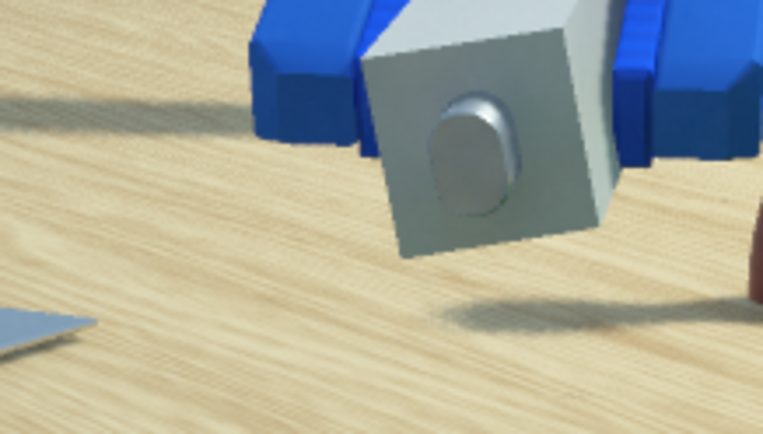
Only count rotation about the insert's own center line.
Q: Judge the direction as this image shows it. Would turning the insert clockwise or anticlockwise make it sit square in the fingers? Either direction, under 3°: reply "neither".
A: clockwise
